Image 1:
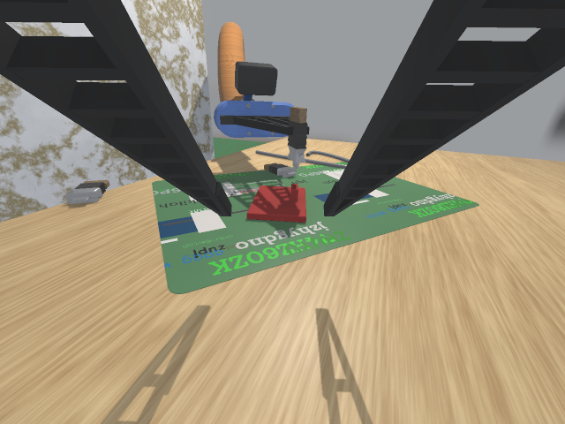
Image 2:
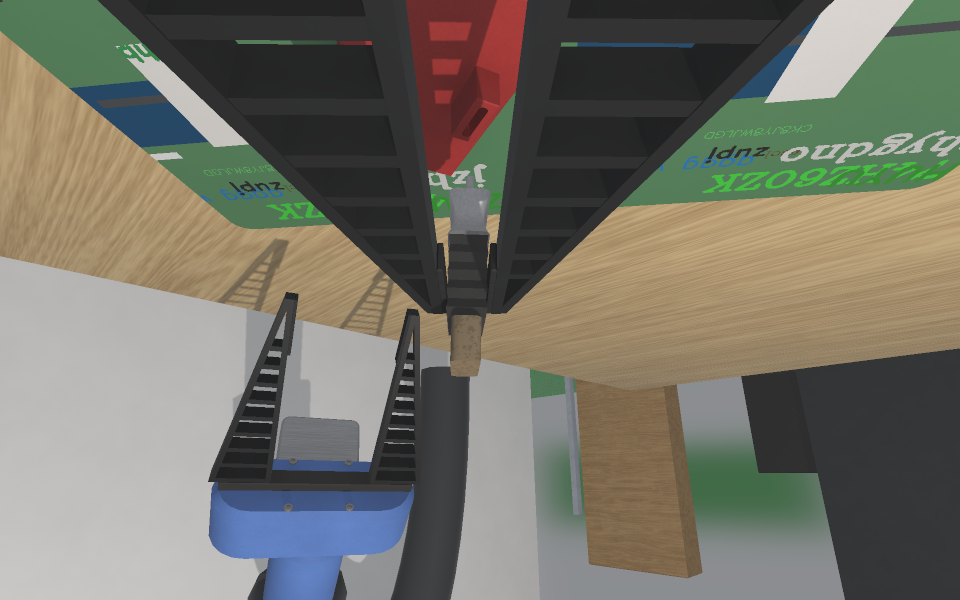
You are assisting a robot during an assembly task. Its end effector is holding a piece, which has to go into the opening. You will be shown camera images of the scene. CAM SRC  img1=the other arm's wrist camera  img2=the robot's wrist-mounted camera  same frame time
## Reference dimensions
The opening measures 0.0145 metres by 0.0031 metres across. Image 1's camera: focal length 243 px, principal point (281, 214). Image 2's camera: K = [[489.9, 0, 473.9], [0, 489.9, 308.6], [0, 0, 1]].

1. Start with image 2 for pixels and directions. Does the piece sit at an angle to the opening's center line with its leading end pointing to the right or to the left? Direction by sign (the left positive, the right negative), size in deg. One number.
-2

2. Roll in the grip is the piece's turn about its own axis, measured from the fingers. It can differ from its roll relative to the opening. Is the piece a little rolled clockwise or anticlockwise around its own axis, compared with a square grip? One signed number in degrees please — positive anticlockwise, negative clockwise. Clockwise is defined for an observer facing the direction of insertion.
-1

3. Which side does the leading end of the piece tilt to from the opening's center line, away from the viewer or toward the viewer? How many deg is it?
Toward, 2°

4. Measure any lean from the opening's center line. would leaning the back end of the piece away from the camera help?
no

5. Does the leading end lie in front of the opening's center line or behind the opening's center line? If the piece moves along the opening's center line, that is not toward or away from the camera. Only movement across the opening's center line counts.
Behind

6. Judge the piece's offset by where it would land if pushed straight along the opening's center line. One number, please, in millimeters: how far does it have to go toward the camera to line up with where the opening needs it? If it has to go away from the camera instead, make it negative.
+2.9 mm

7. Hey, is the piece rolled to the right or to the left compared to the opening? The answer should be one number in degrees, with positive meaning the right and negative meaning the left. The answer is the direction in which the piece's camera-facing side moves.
-24

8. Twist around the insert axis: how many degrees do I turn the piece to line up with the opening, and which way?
24°, clockwise
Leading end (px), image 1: (295, 167)
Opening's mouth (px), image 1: (294, 186)
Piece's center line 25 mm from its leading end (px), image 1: (296, 142)
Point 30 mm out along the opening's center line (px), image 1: (296, 158)
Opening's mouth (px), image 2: (474, 122)
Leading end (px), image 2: (469, 187)
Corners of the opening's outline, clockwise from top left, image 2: (480, 106), (489, 109), (469, 137), (460, 135)
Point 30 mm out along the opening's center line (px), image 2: (475, 207)
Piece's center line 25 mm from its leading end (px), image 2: (467, 263)
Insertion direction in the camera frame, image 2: [-0.01, -0.95, 0.32]
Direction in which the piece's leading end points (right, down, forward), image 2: [0.02, -0.96, 0.29]
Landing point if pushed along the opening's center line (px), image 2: (469, 129)
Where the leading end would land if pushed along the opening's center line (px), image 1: (294, 187)
